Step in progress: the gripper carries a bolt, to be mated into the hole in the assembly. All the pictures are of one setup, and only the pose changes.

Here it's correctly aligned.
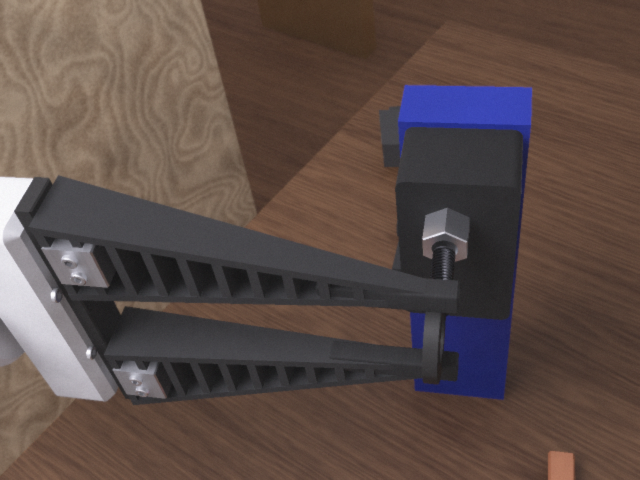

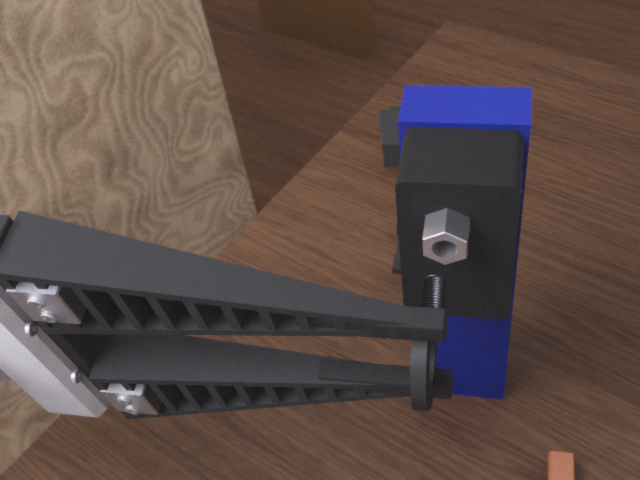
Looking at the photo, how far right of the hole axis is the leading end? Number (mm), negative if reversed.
-1.9

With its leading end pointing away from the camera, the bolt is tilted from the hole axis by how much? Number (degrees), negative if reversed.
10

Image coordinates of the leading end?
(435, 282)

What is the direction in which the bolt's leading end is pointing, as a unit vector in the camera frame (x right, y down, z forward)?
[0.21, -0.63, 0.75]

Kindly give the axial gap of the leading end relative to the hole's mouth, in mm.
15.1 mm

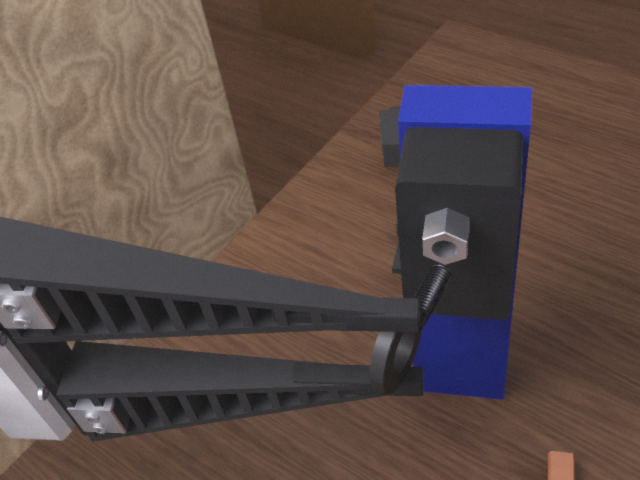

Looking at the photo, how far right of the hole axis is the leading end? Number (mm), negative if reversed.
-0.2

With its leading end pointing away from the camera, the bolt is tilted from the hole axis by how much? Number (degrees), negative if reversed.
4

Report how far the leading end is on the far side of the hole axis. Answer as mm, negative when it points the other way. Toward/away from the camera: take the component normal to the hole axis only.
0.1

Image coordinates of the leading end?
(441, 272)

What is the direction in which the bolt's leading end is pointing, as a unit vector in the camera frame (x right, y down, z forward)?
[0.49, -0.63, 0.60]

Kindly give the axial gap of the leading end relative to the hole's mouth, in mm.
10.4 mm
